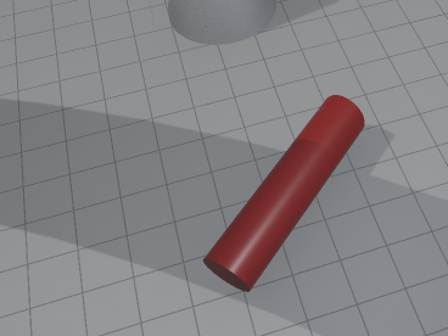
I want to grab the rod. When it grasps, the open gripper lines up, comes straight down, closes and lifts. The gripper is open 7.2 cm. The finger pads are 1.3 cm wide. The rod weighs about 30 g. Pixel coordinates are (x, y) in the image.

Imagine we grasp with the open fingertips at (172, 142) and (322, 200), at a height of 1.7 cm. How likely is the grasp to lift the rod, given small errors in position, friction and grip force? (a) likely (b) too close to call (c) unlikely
b
